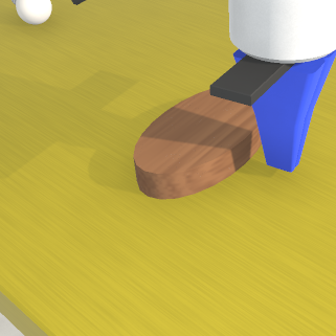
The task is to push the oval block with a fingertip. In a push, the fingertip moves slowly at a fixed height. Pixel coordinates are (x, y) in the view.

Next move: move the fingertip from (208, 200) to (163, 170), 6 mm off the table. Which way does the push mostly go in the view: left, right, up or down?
left

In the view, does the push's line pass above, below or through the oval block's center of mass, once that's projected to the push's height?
Below it

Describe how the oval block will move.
It slides, and turns clockwise by about 25° (seen from above).
